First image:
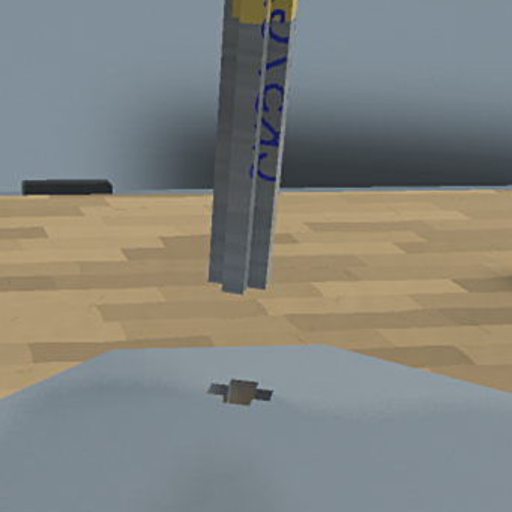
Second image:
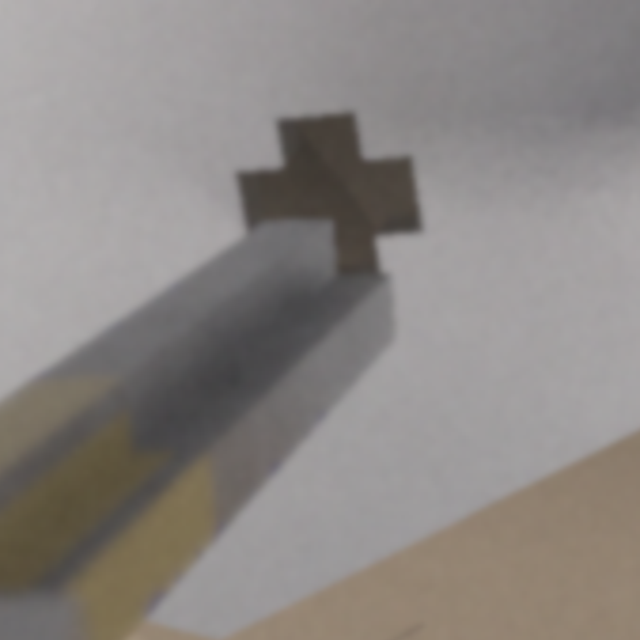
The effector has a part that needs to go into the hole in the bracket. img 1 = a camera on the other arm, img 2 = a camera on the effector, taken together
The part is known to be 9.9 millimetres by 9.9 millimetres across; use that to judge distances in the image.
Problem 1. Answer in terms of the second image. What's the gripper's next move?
Tilt the part's rear end 7° down in the image, pivoting on its tip. Roll it 4° counterclockwise, as seen from its rear end. Move the part 2 mm left and 1 mm up in the image. Then push it straight in.
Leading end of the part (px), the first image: (239, 281)
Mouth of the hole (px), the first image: (240, 392)
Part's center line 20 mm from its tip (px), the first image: (248, 160)
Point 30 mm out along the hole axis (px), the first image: (256, 219)
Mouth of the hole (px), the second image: (329, 202)
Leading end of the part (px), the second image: (306, 307)
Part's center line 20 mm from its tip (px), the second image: (216, 386)
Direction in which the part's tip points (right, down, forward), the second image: [0.01, -0.26, 0.97]
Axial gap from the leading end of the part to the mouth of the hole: 19 mm
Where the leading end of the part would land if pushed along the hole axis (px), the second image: (363, 213)
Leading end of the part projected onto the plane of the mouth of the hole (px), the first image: (229, 388)
